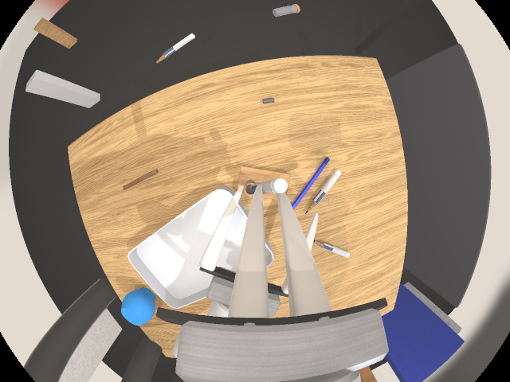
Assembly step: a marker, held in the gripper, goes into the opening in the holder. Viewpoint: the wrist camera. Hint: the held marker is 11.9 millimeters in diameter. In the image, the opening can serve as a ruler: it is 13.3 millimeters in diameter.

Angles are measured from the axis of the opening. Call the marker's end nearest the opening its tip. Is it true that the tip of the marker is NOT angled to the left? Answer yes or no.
no
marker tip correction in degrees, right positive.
15
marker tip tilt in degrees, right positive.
-15
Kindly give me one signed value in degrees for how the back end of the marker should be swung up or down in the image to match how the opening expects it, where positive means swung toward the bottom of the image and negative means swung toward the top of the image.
+10°
